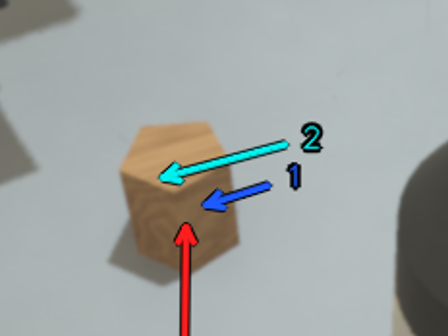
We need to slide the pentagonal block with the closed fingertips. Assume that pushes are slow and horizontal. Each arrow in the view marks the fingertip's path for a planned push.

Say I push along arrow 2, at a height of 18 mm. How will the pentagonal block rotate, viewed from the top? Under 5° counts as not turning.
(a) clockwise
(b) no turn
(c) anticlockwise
c
